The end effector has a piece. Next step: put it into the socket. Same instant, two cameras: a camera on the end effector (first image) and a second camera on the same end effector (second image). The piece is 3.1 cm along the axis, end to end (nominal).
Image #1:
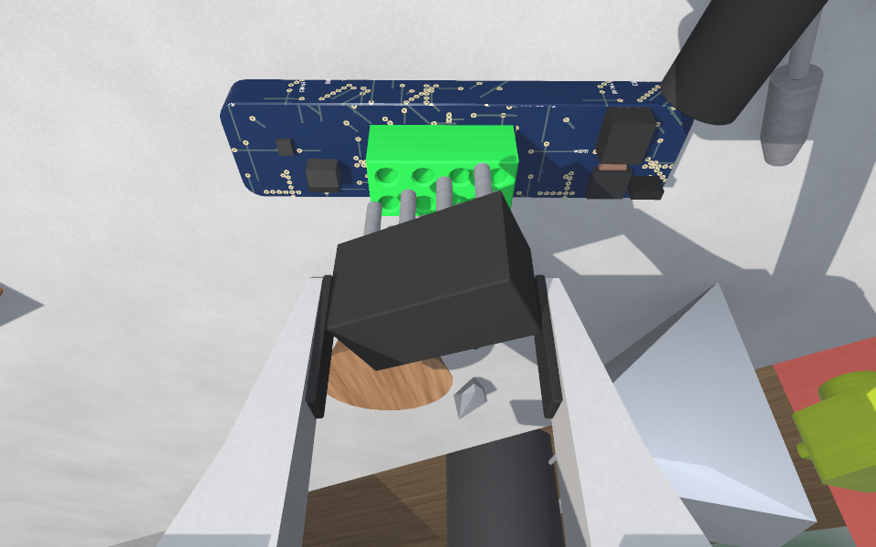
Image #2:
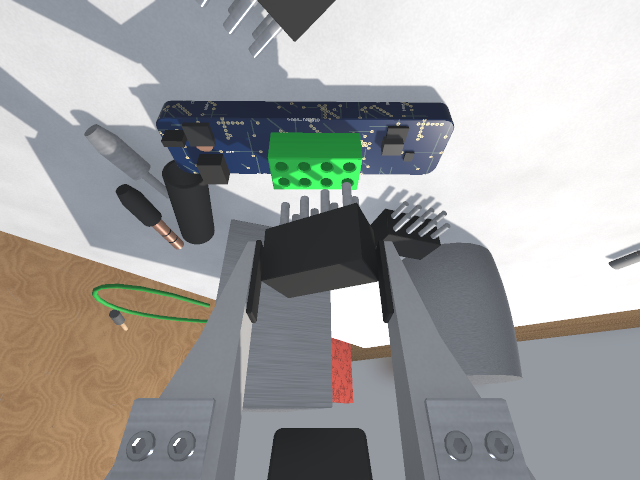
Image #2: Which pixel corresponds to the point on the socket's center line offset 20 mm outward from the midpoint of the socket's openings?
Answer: (314, 220)
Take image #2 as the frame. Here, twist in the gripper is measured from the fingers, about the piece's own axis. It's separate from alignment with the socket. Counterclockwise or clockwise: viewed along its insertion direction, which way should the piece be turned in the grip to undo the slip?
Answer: It should be turned clockwise in the grip.
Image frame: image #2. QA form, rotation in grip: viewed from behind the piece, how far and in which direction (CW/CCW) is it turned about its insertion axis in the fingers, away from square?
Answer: 25° CCW
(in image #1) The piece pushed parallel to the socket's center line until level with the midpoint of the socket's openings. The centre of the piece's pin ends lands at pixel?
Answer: (434, 174)
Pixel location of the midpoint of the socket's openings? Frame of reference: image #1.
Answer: (441, 191)
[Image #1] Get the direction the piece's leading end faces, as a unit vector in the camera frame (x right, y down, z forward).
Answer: [0.01, -0.79, 0.61]
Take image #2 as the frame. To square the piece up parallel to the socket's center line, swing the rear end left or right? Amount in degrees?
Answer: 0°
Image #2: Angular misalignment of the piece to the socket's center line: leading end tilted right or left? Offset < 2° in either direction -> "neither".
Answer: neither
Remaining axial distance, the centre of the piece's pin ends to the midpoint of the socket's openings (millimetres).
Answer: 8.4 mm
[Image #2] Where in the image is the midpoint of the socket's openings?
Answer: (315, 175)
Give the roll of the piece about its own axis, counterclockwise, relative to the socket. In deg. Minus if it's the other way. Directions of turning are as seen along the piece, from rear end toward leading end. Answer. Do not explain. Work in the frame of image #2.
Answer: 26
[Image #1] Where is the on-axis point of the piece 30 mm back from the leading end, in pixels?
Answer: (433, 324)
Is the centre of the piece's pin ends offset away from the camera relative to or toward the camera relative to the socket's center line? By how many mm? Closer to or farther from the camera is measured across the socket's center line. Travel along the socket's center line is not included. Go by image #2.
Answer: Away, 4.7 mm
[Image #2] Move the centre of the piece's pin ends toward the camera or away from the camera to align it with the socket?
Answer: Toward
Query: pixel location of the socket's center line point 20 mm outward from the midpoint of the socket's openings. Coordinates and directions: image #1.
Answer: (442, 259)
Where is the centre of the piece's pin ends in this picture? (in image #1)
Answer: (434, 201)
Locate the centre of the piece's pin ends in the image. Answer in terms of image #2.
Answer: (319, 201)
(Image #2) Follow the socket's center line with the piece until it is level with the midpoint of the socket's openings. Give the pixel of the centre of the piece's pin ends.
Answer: (319, 184)
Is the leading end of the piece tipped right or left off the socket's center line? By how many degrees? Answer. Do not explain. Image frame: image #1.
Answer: 0°
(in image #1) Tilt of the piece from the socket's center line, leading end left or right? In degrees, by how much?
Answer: 0°
